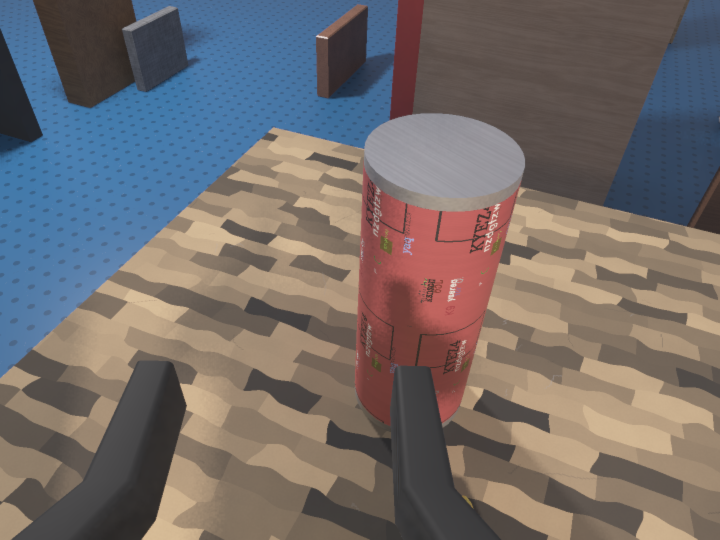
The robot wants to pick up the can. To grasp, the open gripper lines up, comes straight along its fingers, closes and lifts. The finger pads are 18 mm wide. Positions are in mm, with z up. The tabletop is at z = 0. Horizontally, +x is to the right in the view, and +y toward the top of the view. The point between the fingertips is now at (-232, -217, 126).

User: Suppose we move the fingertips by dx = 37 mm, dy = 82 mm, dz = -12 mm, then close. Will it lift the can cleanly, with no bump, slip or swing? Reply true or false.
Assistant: false

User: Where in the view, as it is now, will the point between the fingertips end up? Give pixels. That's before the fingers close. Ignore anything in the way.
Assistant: (418, 213)

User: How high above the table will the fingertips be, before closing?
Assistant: 114 mm
